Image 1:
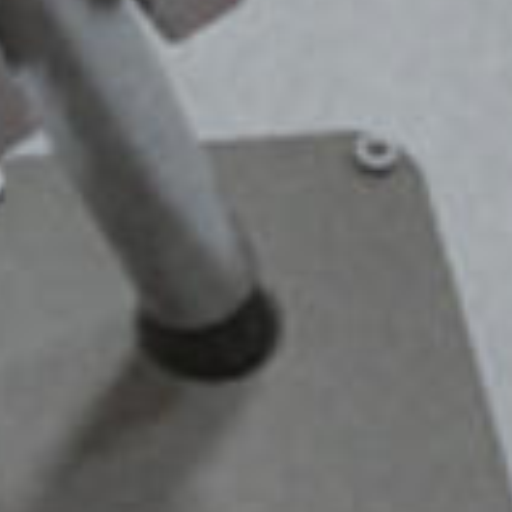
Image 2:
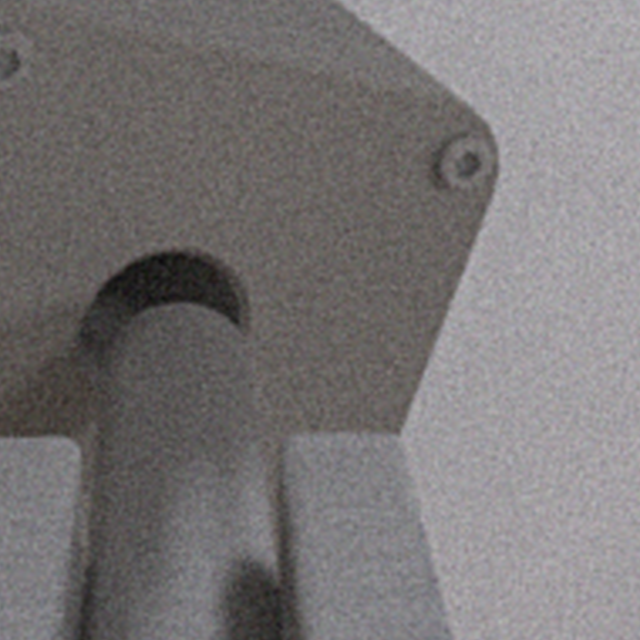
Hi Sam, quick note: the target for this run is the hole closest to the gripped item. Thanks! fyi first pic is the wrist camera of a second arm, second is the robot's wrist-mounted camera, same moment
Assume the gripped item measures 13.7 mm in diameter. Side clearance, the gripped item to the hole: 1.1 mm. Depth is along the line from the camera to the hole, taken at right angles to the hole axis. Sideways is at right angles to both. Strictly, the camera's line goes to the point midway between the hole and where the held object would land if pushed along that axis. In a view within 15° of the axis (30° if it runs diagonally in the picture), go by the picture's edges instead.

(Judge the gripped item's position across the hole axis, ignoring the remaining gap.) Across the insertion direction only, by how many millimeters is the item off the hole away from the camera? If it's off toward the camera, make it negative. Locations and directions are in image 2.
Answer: -0.7 mm
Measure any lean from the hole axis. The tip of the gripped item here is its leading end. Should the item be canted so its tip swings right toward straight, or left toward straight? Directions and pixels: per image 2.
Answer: Left
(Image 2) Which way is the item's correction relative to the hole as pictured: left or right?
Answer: Right
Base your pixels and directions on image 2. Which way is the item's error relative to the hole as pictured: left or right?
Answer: Left
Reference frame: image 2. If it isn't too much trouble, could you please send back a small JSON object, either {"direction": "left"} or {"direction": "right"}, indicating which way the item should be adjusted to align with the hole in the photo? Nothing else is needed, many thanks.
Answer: {"direction": "right"}
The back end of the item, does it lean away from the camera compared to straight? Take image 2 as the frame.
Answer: No
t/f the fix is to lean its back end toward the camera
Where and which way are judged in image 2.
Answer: false
